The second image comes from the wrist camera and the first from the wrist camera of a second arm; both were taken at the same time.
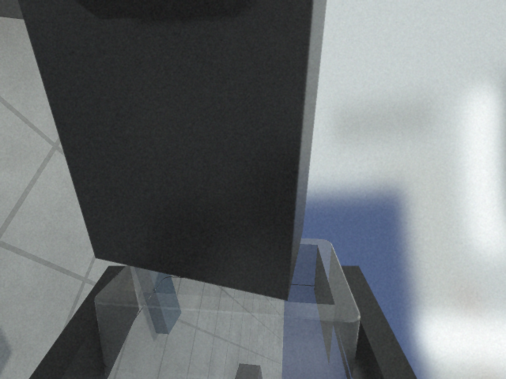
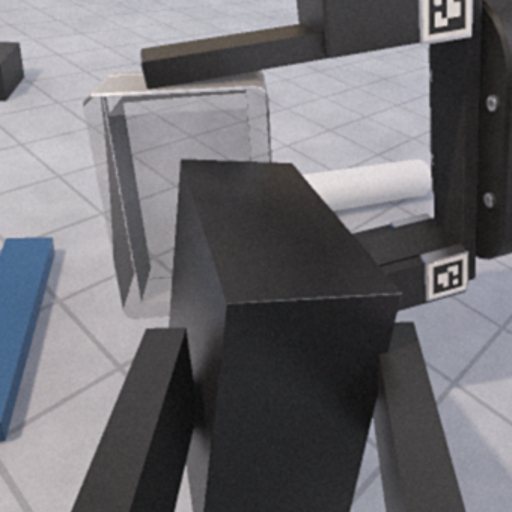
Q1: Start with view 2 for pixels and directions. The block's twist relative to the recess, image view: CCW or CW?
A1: CW
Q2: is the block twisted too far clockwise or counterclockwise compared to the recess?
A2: clockwise
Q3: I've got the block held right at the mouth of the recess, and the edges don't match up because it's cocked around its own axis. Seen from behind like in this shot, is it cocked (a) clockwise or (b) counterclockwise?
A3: a
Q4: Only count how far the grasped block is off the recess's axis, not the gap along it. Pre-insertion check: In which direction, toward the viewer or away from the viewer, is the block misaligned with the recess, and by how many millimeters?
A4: Away from the viewer, 4.6 mm
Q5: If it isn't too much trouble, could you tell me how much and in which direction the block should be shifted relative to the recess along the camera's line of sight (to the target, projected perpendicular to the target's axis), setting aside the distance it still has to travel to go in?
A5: 4.6 mm toward the camera
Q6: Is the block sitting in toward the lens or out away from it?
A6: out
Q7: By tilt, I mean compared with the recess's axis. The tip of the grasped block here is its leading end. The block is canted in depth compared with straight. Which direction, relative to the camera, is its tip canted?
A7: Away from the camera
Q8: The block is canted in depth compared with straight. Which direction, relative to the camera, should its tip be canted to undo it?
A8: Toward the camera
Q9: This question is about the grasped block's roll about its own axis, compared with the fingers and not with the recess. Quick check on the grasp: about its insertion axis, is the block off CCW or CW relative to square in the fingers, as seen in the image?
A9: CW
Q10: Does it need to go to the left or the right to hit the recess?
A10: left
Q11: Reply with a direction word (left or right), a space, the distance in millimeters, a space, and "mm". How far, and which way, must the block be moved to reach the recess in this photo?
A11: left 11.6 mm
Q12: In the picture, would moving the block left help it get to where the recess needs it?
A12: Yes
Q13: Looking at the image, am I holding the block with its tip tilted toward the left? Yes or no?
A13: Yes
